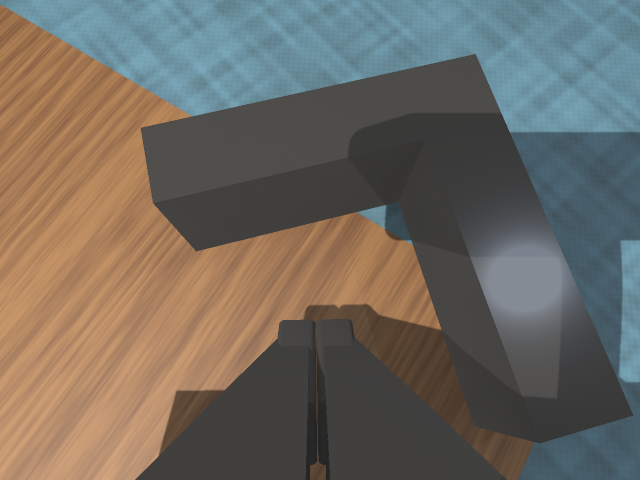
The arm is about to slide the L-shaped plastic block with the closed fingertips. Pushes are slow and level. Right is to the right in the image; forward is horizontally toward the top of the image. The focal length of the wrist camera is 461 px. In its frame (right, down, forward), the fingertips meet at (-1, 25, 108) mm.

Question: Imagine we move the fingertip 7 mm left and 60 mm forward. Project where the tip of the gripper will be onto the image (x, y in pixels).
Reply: (290, 123)

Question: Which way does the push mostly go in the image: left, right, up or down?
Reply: up

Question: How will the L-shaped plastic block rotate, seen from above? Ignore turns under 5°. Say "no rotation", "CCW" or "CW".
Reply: CW
